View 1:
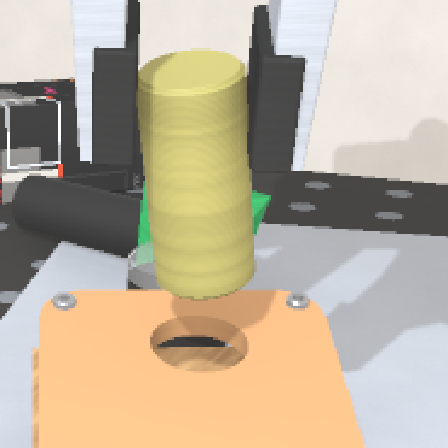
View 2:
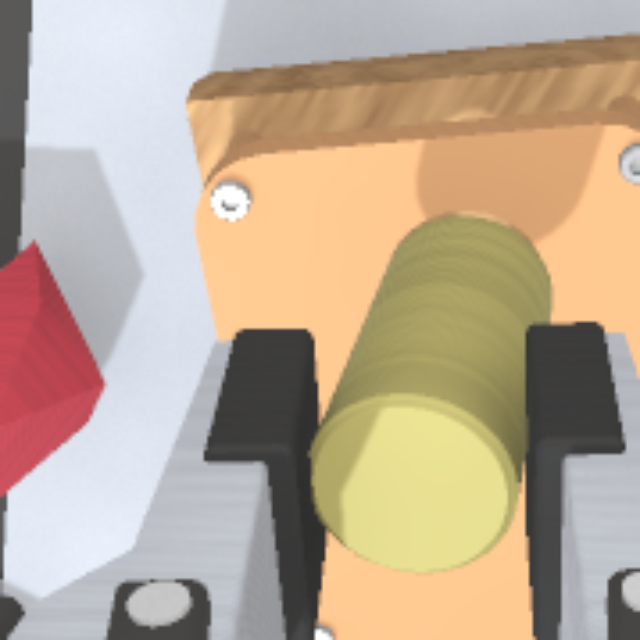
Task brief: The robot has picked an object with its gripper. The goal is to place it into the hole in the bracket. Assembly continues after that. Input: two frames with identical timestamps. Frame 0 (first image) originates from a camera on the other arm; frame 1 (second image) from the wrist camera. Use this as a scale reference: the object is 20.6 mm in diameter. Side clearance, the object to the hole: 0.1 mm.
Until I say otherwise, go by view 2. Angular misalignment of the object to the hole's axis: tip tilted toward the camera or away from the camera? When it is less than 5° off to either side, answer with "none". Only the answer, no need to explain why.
none

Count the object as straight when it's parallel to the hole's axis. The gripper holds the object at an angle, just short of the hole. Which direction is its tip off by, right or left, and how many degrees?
Right, 8 degrees

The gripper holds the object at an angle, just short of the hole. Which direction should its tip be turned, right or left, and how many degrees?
Left, 8 degrees

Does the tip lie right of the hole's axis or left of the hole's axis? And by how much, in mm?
right, 0.4 mm

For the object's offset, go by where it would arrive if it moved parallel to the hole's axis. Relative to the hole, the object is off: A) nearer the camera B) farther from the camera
A

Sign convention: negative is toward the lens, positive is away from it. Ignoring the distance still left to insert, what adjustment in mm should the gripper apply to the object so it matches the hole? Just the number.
5.6
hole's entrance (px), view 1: [199, 343]
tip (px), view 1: [205, 275]
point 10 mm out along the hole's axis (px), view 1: [202, 303]
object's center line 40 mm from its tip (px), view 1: [191, 88]
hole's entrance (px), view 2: [465, 283]
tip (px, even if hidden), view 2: [469, 291]
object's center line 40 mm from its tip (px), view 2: [416, 470]
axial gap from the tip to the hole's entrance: 13.0 mm
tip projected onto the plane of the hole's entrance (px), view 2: [468, 244]
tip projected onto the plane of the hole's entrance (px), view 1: [201, 327]
